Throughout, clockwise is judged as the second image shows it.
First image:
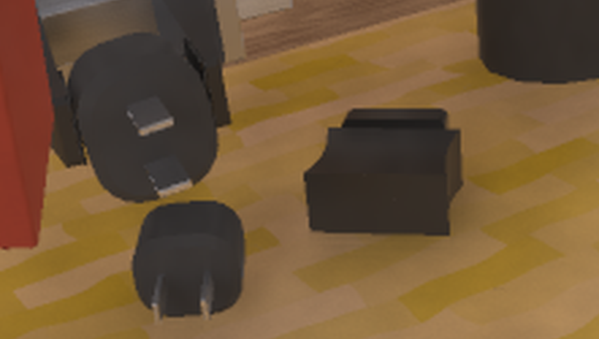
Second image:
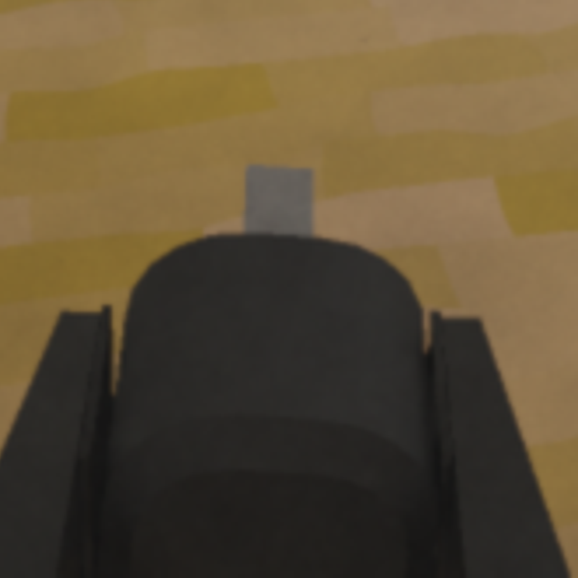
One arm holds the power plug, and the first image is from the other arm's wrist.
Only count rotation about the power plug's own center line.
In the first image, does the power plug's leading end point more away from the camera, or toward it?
Toward
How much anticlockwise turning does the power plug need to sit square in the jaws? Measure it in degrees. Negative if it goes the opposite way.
4
